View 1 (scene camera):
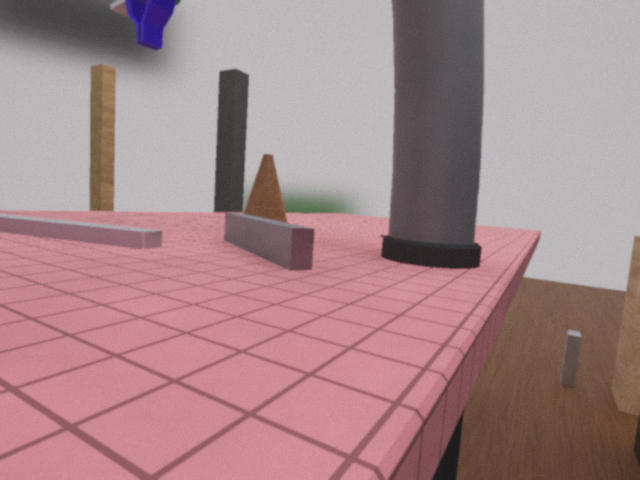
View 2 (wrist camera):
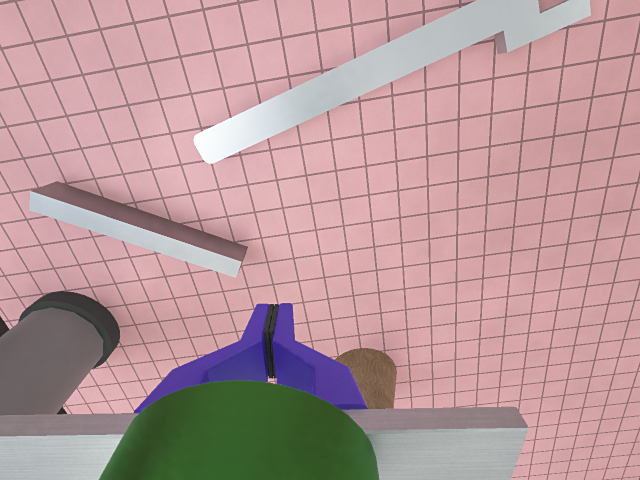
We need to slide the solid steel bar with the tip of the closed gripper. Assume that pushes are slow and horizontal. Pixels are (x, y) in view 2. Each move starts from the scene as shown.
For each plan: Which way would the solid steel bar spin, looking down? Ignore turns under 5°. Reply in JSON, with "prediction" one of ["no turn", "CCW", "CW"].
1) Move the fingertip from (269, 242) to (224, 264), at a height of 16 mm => {"prediction": "CW"}
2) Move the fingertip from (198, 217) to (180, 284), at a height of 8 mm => {"prediction": "CW"}
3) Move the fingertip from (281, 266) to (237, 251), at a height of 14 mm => {"prediction": "no turn"}
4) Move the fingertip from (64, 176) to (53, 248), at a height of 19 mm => {"prediction": "CCW"}
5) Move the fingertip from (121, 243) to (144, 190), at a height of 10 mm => {"prediction": "CW"}
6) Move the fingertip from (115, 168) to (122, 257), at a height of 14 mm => {"prediction": "CCW"}
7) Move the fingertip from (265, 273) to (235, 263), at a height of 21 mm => {"prediction": "no turn"}
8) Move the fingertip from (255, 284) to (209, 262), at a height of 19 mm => {"prediction": "no turn"}
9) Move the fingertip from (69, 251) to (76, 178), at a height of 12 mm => {"prediction": "CW"}
